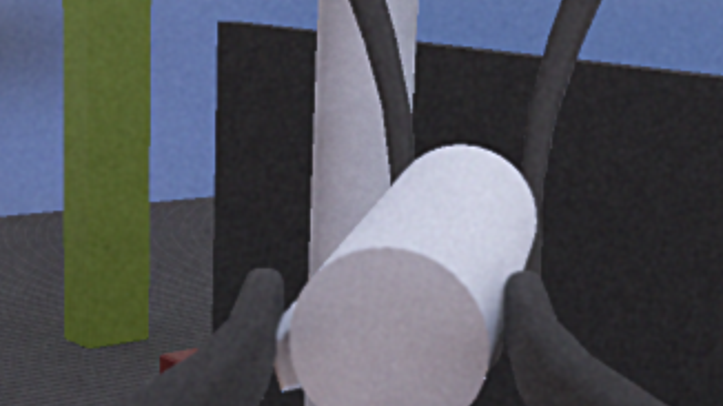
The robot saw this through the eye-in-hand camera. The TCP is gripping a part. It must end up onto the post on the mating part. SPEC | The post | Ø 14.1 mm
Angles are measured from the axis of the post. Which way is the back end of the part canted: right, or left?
It's canted left.

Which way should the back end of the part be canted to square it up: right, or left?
It should be canted right.

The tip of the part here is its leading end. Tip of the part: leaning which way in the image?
Right

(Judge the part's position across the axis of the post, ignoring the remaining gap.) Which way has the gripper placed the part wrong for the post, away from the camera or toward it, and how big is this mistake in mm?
Toward the camera, 20.3 mm.

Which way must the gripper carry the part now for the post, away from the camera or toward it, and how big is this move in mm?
Away from the camera, 20.3 mm.

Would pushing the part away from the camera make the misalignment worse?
No
